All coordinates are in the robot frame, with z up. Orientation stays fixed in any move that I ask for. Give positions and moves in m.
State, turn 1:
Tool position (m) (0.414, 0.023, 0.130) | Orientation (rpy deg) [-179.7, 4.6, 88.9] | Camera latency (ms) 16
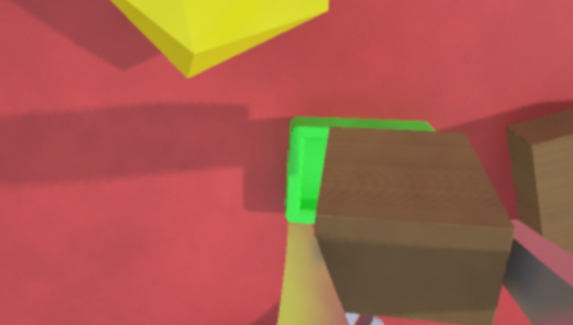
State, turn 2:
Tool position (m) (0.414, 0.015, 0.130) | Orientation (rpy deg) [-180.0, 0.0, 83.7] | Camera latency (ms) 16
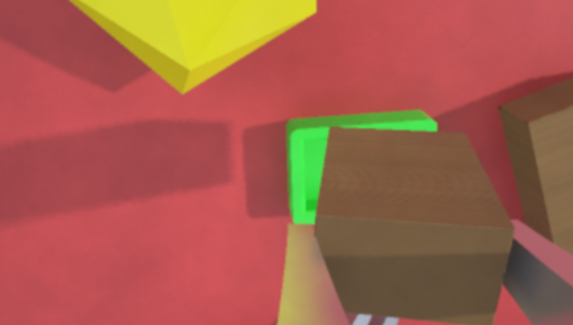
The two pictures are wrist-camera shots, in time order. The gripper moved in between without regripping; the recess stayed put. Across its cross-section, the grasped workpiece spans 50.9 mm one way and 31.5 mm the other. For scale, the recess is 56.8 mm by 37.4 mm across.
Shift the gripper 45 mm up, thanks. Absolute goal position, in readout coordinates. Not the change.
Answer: (0.414, 0.015, 0.175)
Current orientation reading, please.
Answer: [-180.0, 0.0, 83.7]
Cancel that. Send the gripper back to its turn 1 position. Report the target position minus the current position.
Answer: (0.000, 0.008, 0.000)
